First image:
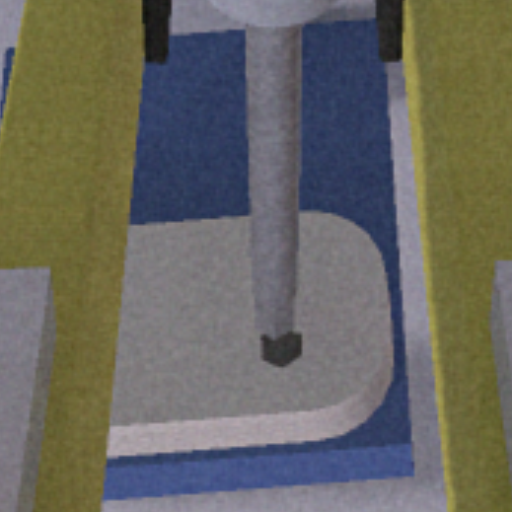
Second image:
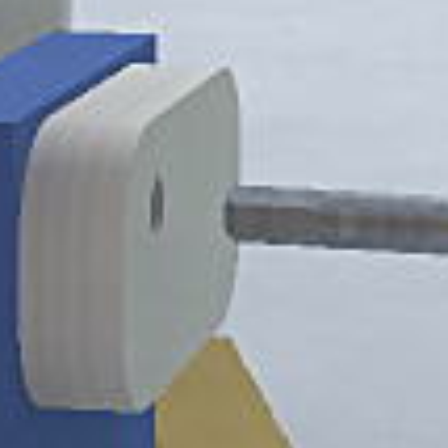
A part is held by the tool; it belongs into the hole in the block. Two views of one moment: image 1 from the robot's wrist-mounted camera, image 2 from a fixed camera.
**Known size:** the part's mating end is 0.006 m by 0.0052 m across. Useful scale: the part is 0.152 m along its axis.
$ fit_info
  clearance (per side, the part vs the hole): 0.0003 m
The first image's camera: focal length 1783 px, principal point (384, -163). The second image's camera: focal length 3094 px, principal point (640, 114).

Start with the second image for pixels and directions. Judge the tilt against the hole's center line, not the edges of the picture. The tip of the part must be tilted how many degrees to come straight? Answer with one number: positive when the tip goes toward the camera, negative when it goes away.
+6°

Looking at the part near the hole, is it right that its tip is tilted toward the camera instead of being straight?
No
